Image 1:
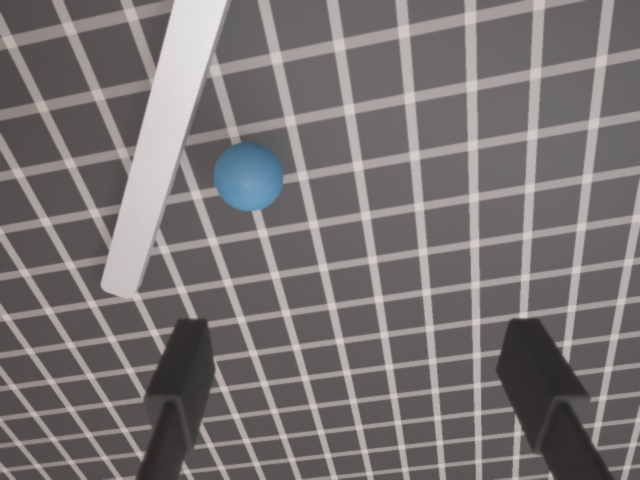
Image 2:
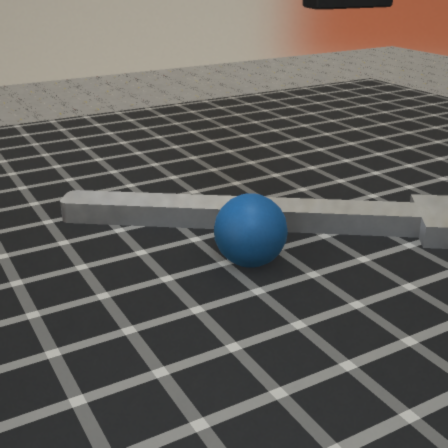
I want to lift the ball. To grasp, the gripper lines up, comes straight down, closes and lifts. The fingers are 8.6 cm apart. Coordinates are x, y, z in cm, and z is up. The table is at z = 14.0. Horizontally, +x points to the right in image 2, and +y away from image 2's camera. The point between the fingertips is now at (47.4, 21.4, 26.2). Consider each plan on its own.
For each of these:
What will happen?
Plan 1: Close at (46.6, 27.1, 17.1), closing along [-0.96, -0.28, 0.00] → It slips out of the fingers as they lift.
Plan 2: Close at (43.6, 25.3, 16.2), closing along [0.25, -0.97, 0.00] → The fingers miss it, and close on air.
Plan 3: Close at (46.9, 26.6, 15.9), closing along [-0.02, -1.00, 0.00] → It's held firmly, and lifts cleanly.
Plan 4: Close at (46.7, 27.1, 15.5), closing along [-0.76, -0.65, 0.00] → It's held firmly, and lifts cleanly.
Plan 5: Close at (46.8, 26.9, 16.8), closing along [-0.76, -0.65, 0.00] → It slips out of the fingers as they lift.
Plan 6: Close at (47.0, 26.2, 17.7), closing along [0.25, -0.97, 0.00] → The fingers miss it, and close on air.
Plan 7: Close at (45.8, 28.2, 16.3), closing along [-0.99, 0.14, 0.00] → A finger catches its edge, and pushes it aside.
